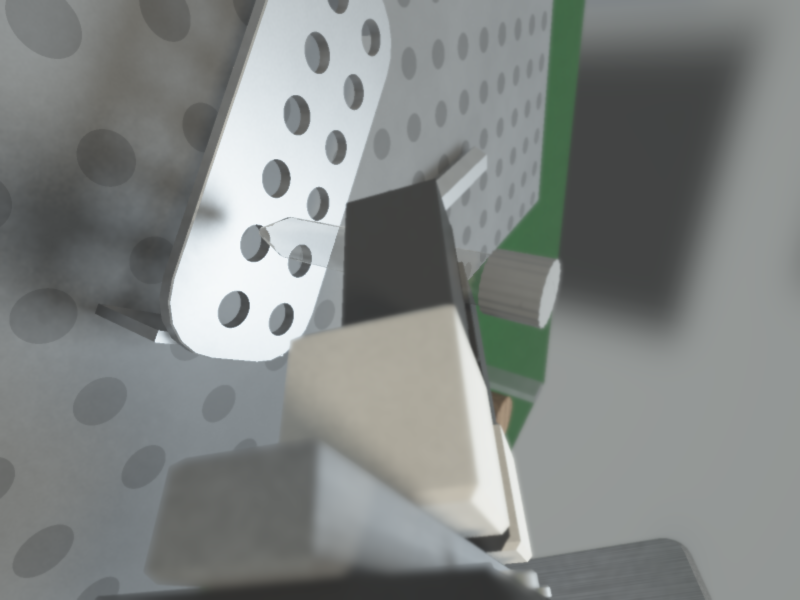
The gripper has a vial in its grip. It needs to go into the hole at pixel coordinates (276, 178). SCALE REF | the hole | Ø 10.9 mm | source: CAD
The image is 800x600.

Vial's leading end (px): (262, 231)
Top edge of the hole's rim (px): (279, 159)
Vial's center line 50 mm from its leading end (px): (432, 268)
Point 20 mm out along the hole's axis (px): (331, 186)
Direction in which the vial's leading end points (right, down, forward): [-0.85, -0.22, 0.48]
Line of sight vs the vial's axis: 43 degrees
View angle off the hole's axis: 43 degrees
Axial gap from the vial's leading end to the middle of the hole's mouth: 8.2 mm
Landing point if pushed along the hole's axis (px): (241, 227)
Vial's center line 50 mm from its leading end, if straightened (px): (431, 269)
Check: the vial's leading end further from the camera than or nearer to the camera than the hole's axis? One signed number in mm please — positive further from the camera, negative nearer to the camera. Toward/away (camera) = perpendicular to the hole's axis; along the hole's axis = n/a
-10.0
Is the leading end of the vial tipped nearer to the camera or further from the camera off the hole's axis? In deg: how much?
Nearer, 1 degree
